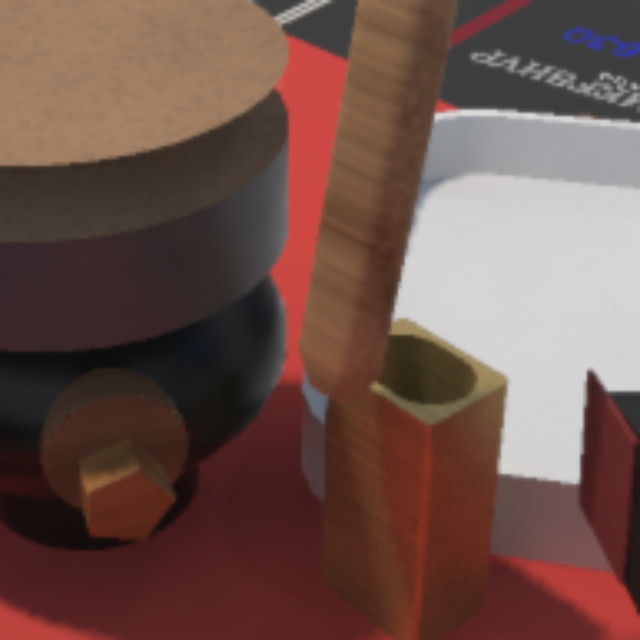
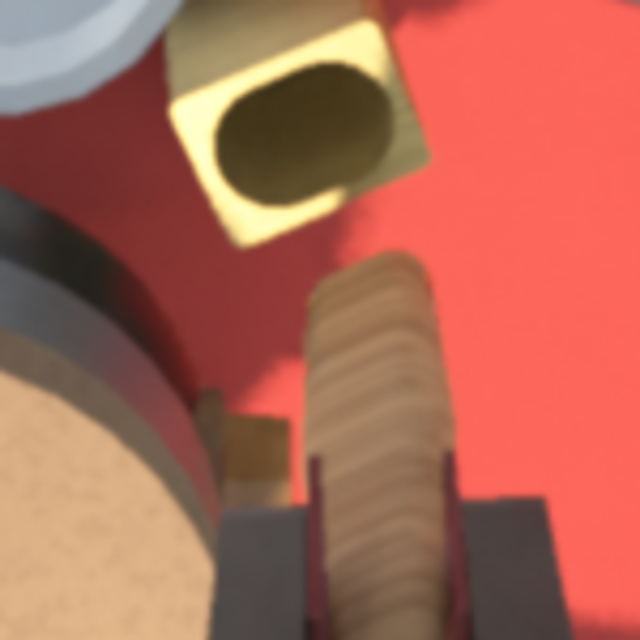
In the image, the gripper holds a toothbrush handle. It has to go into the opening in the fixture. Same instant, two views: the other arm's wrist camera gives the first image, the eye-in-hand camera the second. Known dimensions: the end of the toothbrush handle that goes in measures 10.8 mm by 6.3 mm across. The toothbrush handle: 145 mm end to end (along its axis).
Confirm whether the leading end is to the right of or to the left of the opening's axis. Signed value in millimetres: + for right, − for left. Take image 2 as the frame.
2.5
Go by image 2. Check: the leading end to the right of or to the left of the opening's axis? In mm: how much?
right, 2.5 mm
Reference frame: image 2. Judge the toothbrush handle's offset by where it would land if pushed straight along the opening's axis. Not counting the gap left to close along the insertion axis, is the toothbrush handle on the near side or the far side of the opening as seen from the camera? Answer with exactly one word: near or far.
far
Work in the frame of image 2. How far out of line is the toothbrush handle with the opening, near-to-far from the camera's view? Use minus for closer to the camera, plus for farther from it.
+13.3 mm
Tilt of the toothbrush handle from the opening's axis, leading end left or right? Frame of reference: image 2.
right
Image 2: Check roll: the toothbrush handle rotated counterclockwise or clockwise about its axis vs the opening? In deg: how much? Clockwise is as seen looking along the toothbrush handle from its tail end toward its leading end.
counterclockwise, 2.7°
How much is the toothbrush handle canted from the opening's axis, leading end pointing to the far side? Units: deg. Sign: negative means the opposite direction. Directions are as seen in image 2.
11.1
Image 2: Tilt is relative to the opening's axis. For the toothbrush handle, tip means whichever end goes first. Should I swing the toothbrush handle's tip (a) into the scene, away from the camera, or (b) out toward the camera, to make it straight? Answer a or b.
b
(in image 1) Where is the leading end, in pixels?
[333, 389]
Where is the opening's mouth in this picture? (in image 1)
[416, 368]
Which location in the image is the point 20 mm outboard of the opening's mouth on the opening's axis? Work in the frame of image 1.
[425, 224]
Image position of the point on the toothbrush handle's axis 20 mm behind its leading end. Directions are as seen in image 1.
[363, 230]
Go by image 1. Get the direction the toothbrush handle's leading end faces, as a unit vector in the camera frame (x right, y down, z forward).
[-0.13, 0.86, 0.49]
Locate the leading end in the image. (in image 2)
[369, 289]
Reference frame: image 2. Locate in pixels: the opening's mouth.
[303, 135]
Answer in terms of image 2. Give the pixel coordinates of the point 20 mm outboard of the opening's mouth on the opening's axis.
[319, 214]
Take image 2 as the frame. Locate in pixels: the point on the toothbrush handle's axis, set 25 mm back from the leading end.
[372, 346]
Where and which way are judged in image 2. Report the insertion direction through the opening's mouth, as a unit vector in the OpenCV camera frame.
[-0.10, -0.40, 0.91]
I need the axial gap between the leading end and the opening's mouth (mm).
3.3 mm
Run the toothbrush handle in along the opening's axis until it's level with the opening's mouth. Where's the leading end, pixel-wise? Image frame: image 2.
[366, 275]
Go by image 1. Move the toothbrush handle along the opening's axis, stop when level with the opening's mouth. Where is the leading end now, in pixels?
[333, 413]
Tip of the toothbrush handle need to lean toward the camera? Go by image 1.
No
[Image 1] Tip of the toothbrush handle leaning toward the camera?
Yes
